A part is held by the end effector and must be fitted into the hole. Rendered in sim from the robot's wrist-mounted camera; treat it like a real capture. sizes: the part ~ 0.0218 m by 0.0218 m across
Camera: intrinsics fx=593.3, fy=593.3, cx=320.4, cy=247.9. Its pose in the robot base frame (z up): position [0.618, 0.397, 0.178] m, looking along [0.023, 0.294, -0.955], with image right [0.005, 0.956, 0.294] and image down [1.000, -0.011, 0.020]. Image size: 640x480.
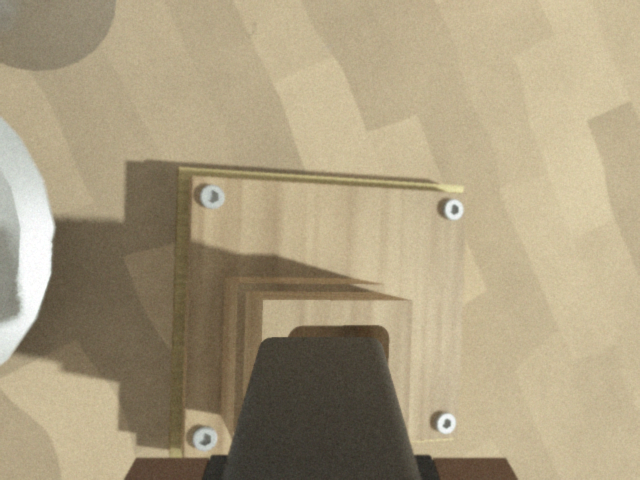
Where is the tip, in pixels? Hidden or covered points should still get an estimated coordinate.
(320, 393)

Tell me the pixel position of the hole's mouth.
(338, 379)

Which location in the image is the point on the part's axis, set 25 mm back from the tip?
(320, 471)

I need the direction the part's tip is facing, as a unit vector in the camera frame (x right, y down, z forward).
[0.00, -0.19, 0.98]

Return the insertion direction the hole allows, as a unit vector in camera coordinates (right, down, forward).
[-0.29, -0.02, 0.96]

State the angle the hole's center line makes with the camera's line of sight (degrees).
23°

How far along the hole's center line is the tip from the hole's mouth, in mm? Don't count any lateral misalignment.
19 mm

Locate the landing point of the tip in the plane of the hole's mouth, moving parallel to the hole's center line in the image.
(294, 370)

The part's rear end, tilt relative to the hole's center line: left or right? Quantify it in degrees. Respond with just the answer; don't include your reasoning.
Left, 17°

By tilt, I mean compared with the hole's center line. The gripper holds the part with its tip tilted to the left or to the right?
The tip is tilted to the right.

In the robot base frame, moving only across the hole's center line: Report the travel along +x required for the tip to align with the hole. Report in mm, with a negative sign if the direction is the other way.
3

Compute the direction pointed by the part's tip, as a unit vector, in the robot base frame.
[-0.17, 0.29, -0.94]

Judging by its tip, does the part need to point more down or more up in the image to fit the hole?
down

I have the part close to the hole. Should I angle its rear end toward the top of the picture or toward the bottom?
Top

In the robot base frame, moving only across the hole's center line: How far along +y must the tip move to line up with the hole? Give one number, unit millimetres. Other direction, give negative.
10

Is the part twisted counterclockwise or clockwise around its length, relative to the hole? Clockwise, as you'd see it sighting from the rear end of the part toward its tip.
Counterclockwise

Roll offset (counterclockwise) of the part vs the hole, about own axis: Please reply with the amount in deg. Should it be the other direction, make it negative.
3

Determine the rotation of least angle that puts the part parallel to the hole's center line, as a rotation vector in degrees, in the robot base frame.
[-17, -10, 0]

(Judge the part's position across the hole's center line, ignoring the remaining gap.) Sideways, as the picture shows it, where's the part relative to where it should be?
Too far left

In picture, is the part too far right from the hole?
No

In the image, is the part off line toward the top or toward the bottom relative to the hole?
Toward the top

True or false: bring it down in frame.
True

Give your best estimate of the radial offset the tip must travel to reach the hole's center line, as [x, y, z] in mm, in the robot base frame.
[2.5, 9.6, 0.0]
